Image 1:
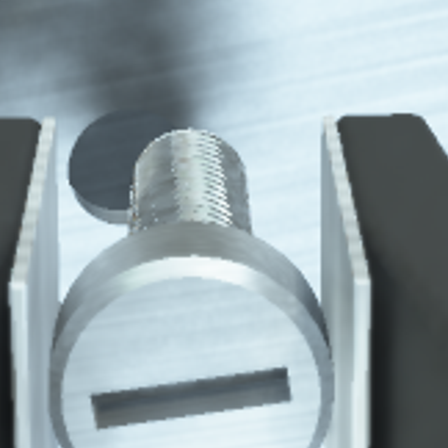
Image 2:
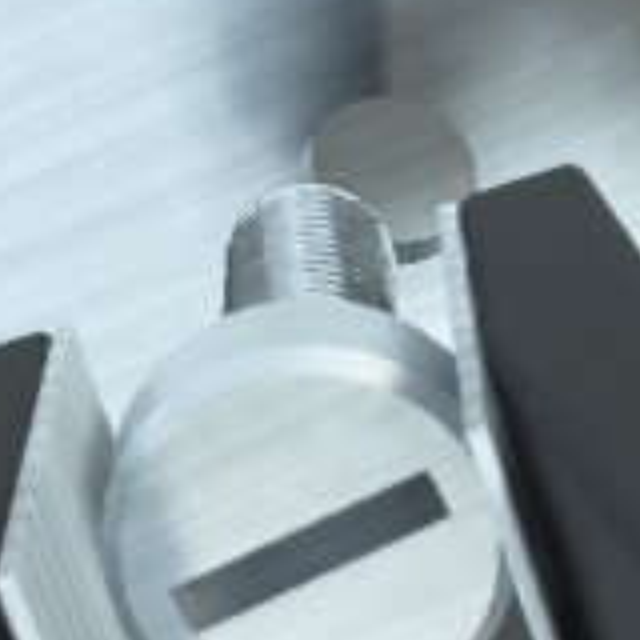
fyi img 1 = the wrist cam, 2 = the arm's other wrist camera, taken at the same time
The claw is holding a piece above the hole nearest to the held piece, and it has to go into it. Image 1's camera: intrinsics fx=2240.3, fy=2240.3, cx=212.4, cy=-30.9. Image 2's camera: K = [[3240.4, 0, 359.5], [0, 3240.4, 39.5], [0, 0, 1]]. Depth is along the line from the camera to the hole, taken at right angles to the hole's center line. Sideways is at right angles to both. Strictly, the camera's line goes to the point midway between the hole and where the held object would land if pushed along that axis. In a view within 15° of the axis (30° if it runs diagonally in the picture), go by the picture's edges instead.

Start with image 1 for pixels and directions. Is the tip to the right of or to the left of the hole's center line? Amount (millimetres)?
4.0 mm right
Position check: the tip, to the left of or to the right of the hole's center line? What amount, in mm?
4.0 mm right
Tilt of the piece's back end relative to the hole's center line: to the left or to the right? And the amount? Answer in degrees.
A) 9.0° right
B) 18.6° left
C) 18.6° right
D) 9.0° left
D
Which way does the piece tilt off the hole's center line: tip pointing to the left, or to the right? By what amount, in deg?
9.0° right
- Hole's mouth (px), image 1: (128, 167)
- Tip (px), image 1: (189, 182)
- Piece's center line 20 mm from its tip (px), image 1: (190, 270)
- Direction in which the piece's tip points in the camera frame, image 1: [-0.01, -0.24, 0.97]
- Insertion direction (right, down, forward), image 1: [-0.18, -0.23, 0.96]
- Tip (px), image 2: (311, 262)
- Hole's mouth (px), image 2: (389, 181)
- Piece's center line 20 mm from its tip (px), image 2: (310, 381)
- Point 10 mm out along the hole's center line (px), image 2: (364, 240)
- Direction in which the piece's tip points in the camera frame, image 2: [-0.01, -0.24, 0.97]
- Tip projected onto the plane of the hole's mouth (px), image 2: (332, 214)
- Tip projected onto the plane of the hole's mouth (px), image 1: (173, 153)
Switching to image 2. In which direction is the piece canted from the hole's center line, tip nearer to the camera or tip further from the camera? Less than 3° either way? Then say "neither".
Further
